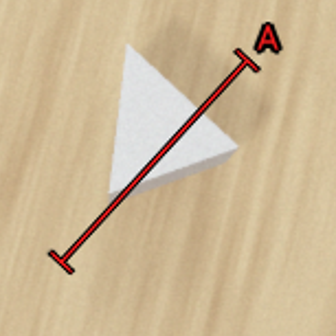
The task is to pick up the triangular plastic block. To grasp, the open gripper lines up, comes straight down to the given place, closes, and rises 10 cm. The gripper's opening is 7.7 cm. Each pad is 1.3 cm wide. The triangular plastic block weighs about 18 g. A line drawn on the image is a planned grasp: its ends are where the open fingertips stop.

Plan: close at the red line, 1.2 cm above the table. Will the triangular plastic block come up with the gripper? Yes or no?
Yes
